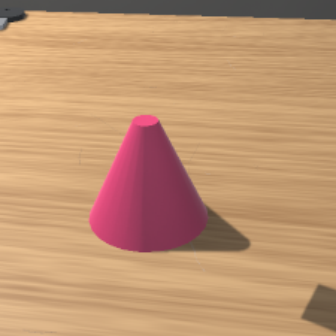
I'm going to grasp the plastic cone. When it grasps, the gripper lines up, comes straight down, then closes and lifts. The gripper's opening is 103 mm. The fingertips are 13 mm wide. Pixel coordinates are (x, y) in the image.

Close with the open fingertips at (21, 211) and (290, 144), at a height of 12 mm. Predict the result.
It's held firmly, and lifts cleanly.
